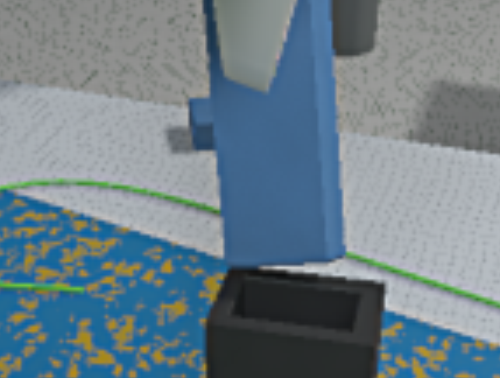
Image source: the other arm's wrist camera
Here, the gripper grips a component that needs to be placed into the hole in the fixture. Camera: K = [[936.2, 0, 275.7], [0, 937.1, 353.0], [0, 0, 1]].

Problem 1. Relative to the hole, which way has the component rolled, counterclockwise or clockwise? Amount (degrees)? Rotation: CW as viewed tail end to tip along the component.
Clockwise, 10°
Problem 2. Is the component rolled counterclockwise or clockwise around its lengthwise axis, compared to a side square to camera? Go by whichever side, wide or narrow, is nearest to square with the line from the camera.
Clockwise
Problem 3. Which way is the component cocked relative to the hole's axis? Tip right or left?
Right
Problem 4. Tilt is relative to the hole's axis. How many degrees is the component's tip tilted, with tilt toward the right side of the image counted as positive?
6°
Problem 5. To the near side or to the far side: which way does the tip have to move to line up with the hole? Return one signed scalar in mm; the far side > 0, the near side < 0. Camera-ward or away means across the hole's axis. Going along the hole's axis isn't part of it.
-11.5
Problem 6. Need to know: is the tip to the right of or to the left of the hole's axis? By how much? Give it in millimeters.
Left, 3.5 mm
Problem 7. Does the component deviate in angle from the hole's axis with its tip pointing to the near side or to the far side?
Near side
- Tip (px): [286, 263]
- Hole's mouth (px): [295, 302]
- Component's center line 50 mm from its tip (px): [274, 105]
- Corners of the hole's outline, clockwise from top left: [244, 276], [360, 290], [351, 330], [229, 314]
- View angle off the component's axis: 85°
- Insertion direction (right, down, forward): [-0.02, 0.79, 0.61]
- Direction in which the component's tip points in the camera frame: [0.08, 0.98, 0.18]
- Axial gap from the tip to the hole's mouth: 7.4 mm
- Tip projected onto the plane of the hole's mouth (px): [285, 282]
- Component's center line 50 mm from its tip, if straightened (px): [289, 118]
